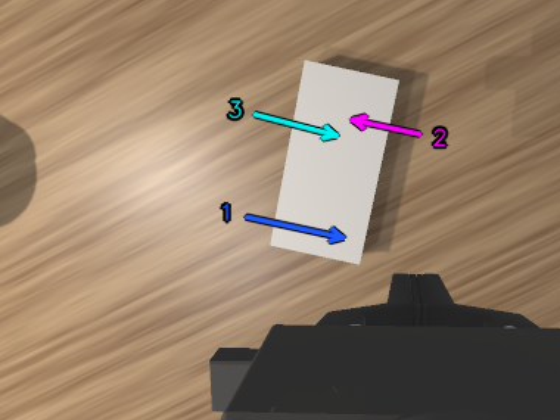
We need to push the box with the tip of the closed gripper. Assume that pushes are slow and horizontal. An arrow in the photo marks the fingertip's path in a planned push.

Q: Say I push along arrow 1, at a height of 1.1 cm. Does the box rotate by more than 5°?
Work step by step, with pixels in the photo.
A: The push goes from [246, 217] to [342, 237].
In the photo, it goes mostly right.
The center of mass is at [335, 163].
The push's line passes below the center of mass.
Pushing right, below the center of mass, turns it counterclockwise.
Answer: Yes.
